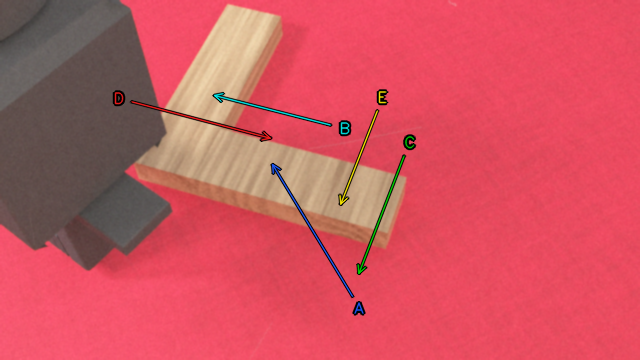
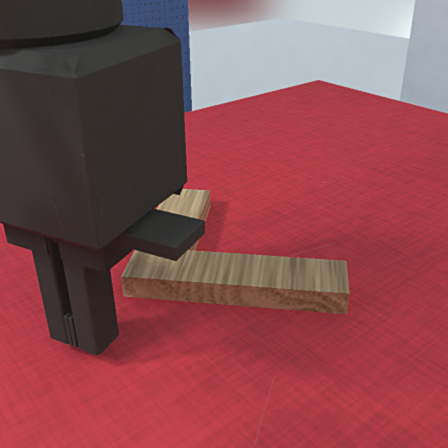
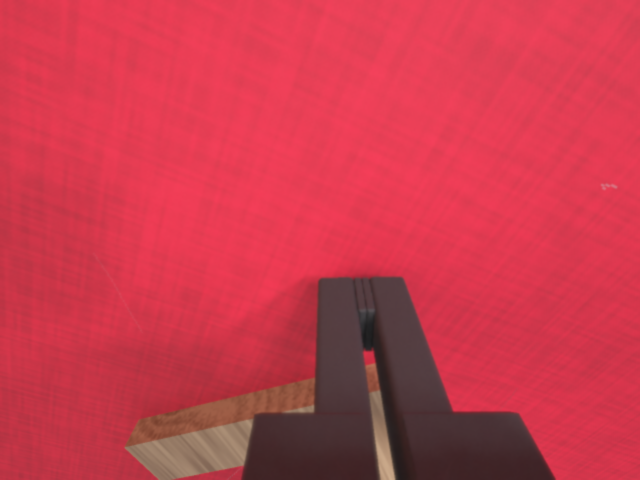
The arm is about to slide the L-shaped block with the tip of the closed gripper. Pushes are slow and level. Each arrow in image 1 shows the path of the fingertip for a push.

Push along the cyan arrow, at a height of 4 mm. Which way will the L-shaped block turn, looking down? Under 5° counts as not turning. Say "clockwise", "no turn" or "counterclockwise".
counterclockwise
